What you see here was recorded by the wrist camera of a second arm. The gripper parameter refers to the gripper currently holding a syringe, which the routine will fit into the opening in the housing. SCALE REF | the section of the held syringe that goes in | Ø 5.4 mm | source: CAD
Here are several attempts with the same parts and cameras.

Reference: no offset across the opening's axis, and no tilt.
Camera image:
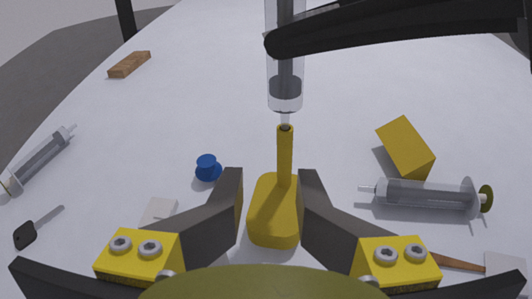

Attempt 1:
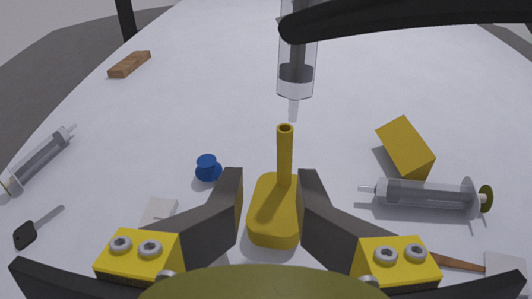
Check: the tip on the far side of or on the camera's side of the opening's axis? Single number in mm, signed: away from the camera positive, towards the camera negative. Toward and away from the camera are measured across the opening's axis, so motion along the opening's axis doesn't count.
-6.7

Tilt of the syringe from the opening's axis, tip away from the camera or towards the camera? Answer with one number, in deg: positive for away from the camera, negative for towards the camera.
-11

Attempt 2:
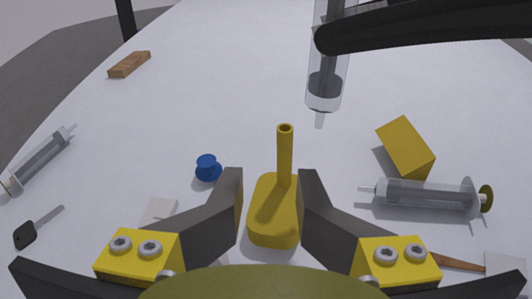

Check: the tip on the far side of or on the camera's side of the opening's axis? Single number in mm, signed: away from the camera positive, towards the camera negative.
-3.7

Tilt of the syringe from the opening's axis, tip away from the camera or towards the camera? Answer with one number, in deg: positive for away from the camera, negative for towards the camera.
0

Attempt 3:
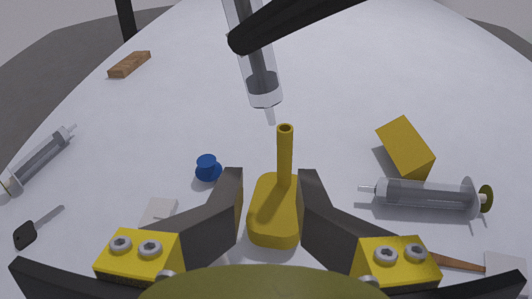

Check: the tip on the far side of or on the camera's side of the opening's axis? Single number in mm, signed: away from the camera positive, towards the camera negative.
+2.6

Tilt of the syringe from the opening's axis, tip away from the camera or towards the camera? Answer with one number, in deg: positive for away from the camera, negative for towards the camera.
-4

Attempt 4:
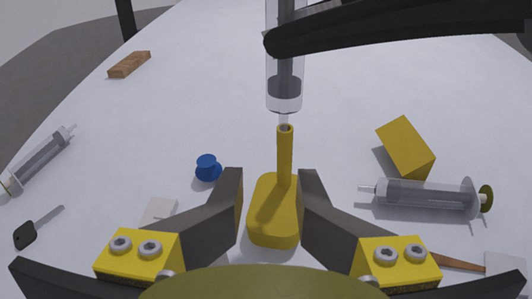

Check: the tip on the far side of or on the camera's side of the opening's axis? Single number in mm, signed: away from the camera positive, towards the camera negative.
-5.5

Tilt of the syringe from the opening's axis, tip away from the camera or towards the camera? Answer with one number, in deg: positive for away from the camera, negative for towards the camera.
-4

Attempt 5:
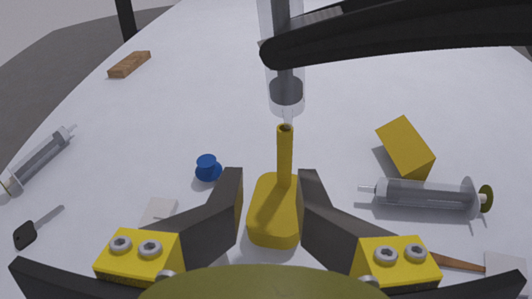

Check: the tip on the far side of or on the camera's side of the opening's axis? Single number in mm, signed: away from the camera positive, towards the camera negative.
-0.5

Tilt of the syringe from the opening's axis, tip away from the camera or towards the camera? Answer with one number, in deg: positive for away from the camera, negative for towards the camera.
+10

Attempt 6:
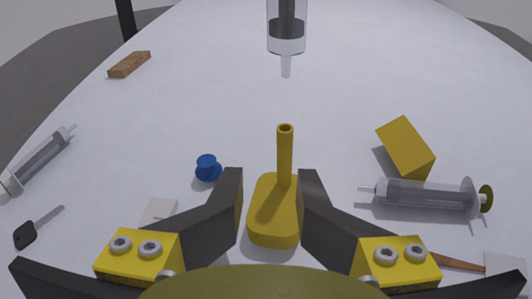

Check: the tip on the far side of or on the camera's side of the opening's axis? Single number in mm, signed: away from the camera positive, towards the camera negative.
+2.8

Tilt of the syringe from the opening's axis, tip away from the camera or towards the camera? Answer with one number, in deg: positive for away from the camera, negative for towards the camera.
+1

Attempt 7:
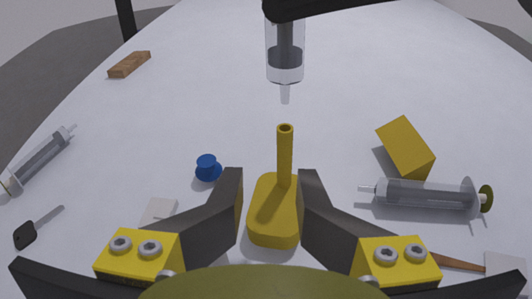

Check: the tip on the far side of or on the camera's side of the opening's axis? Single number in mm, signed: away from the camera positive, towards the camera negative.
-0.5

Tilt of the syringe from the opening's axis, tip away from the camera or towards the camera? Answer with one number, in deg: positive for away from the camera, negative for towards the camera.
0
